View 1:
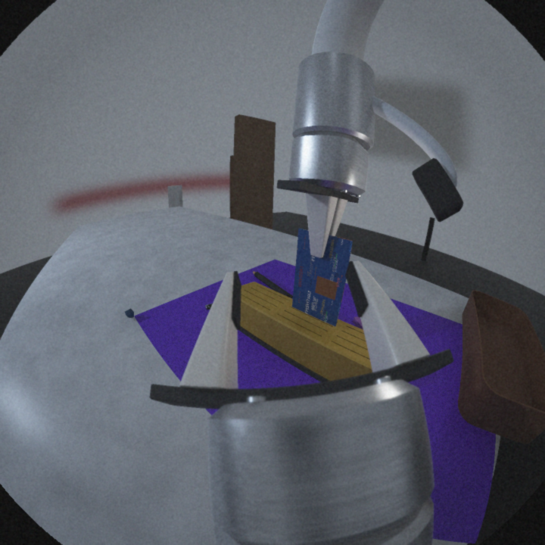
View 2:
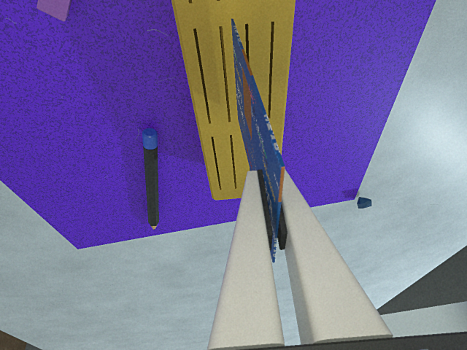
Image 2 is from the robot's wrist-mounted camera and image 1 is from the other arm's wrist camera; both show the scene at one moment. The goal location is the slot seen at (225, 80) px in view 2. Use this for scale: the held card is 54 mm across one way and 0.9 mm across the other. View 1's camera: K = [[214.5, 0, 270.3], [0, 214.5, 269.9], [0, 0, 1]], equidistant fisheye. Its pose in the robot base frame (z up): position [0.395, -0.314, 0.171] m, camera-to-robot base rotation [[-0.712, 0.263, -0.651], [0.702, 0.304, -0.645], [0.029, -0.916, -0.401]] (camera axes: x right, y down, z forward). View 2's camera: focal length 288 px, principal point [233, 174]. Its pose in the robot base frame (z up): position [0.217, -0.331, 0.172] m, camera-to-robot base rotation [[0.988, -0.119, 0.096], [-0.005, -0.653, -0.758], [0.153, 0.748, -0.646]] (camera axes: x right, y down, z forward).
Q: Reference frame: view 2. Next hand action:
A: Swing the held card's back end 5° left, pivoting on its leading end. Move the held card 5.3 mm left and 4.8 mm away from the camera. Then slide it straight in.
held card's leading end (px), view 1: [312, 316]
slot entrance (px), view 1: [310, 316]
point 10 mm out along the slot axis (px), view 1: [312, 308]
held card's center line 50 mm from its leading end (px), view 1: [319, 271]
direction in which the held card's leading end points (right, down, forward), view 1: [-0.03, 0.92, 0.39]
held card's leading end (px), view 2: [235, 76]
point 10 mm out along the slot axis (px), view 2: [226, 91]
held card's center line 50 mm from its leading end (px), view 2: [254, 145]
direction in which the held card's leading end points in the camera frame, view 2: [-0.14, -0.75, 0.64]
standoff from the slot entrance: 4.5 mm
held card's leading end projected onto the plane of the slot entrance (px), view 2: [235, 71]
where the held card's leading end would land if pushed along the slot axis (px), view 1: [312, 320]
